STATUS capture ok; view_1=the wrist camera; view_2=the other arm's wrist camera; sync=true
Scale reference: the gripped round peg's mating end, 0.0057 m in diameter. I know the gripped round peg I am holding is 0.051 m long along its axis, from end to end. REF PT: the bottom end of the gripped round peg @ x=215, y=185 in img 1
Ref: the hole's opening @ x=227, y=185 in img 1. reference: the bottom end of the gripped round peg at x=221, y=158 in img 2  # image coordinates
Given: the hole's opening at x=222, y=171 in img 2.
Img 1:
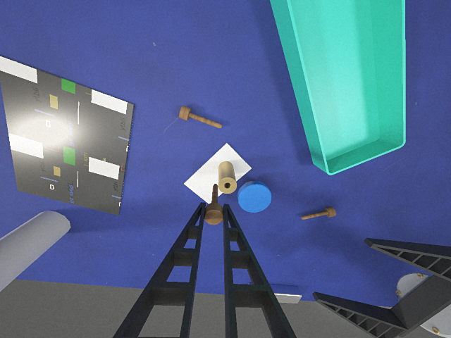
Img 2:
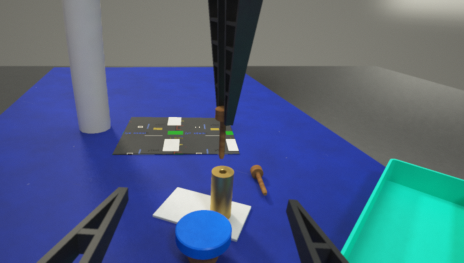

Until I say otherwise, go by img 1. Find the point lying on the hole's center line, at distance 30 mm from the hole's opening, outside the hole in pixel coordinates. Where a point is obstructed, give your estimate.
x=228, y=201

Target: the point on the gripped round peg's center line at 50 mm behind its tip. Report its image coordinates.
x=213, y=216

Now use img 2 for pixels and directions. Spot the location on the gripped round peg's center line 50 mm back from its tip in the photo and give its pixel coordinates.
x=223, y=109

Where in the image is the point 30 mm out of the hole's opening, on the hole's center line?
x=224, y=142

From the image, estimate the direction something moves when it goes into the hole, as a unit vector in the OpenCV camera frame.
[-0.06, 0.91, 0.40]

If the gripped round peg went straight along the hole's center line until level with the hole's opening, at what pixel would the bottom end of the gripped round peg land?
x=221, y=163

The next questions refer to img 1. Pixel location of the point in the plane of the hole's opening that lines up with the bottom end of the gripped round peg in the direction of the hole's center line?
x=215, y=182

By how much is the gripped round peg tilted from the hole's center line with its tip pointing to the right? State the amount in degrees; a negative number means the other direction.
0

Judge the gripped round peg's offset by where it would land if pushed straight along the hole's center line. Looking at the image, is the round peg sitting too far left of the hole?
Yes

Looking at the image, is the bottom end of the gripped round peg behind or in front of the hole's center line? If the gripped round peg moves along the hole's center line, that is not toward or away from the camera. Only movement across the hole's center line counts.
in front

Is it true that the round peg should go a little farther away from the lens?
Yes
